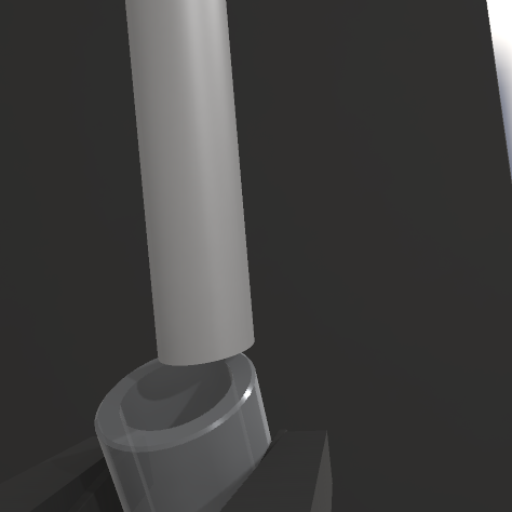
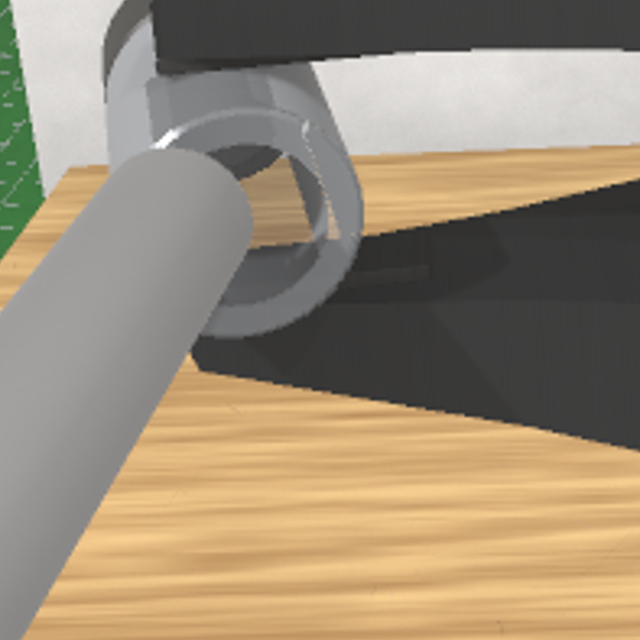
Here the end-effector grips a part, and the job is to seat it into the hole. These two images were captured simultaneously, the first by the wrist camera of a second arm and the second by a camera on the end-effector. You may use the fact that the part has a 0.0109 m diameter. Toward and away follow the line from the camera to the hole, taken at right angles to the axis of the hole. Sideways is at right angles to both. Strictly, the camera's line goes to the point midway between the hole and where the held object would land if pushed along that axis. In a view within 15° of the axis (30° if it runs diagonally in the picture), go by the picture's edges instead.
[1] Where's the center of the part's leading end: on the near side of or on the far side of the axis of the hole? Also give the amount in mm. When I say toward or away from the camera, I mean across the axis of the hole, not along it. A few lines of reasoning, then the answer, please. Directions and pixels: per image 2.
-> Image 2: tip at [175, 220], hole at [242, 225]
Image 1: tip at [207, 348], hole at [177, 391]
Let g be the gap along the axis, d the offset away from image 2's camera, and s the offset to the right in image 2
s ≈ -4.4 mm
In image 2 it looks -1.6 mm out along the axis: 0.37 g + 0.93 d + 0.04 s = -1.6
In image 1 it looks 3.5 mm out along the axis: 0.81 g + 0.29 d - 0.51 s = 3.5
Solving: g = 2.4 mm, d = -2.5 mm
=> near side, 2.5 mm
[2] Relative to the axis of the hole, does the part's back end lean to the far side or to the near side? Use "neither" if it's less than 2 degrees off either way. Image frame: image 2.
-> neither
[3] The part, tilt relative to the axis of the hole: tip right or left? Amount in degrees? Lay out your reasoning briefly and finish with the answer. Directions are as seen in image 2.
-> Tip at [175, 220]
30 mm back along its center line: [22, 442]
If it were straight, that would be at [203, 408]
The difference has a component of 186.4 px left
At about 19.05 px/mm, that's 186.4 / 19.05 = 9.8 mm
Its back end leans asin(9.8 / 30) = 19° that way, so its tip points right
=> right, 19 degrees
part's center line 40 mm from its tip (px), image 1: [179, 25]
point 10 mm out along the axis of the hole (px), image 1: [157, 322]
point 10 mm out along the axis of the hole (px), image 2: [254, 278]
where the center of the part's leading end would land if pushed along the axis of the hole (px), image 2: [173, 207]
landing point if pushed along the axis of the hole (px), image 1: [211, 364]
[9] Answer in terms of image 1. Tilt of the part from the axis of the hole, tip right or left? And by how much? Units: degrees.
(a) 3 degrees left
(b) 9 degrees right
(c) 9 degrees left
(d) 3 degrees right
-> c
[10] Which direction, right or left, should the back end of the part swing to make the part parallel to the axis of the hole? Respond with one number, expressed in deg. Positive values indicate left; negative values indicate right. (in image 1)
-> 9
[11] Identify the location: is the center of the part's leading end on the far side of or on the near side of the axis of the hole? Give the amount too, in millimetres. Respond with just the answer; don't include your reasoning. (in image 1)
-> far side, 2.7 mm
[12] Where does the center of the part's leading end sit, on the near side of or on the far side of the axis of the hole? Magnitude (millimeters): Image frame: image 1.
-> far side, 2.7 mm
